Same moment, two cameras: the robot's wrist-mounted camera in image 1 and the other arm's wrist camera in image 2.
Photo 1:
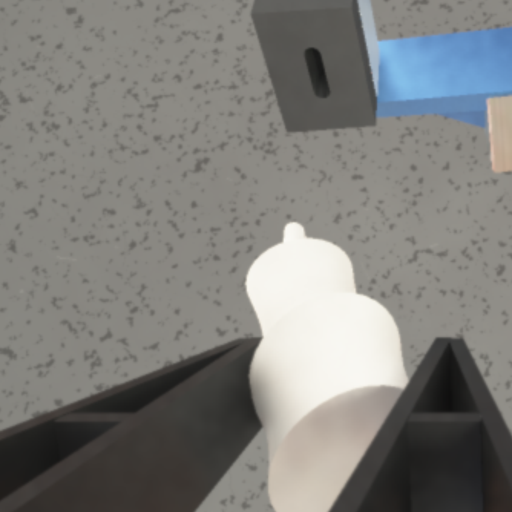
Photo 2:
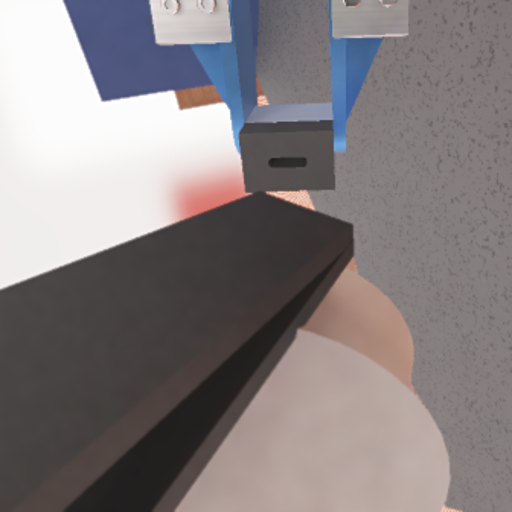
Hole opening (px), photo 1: (317, 73)
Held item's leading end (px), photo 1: (291, 246)
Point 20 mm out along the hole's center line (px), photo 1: (306, 147)
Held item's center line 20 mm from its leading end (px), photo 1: (320, 346)
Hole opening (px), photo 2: (288, 162)
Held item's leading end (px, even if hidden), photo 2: (312, 255)
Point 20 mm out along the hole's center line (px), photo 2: (278, 203)
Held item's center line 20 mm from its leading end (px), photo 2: (299, 317)
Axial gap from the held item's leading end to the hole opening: 33.4 mm
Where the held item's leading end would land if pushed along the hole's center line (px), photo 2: (316, 170)
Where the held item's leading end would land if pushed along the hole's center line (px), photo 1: (311, 109)
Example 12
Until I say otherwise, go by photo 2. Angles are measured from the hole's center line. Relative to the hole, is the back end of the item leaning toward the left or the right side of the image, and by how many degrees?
Toward the left side, 4 degrees
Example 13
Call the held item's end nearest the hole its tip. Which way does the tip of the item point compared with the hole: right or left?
Right
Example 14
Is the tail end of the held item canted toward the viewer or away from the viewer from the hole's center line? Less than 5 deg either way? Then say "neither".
Toward
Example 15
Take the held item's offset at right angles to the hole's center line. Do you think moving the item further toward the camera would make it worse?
No
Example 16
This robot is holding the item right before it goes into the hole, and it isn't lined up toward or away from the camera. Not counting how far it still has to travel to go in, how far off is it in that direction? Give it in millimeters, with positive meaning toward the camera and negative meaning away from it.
-1.1 mm
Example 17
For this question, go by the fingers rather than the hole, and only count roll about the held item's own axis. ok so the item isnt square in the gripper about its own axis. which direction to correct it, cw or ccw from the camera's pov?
ccw
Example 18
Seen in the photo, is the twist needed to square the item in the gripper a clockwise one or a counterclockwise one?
It's a counterclockwise twist.
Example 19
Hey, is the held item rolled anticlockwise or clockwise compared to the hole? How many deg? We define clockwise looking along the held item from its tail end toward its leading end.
18 deg clockwise
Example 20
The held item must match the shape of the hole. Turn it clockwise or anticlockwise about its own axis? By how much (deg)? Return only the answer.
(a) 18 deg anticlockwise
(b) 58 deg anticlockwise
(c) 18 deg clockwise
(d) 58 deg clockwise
a
